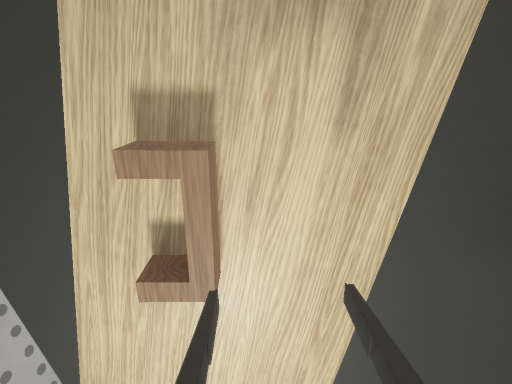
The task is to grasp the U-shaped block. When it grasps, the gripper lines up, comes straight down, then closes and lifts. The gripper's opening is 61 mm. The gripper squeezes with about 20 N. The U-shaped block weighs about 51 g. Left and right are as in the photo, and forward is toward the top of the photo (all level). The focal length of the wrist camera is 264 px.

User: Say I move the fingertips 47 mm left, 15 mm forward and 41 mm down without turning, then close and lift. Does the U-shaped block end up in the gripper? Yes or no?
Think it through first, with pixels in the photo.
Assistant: Open fingertips: (148, 230) and (248, 225)
Their height above the table: 28 mm
Way in: clear.
The fingers overlap it by 3 mm from their tips.
Width at the pads: 15 mm
Once gripped, the pads press on it head-on.
Weight: about 51 g
Center of mass: (187, 222), 10 mm horizontally from the middle of where it's gripped
The pads can hold that.
Answer: Yes
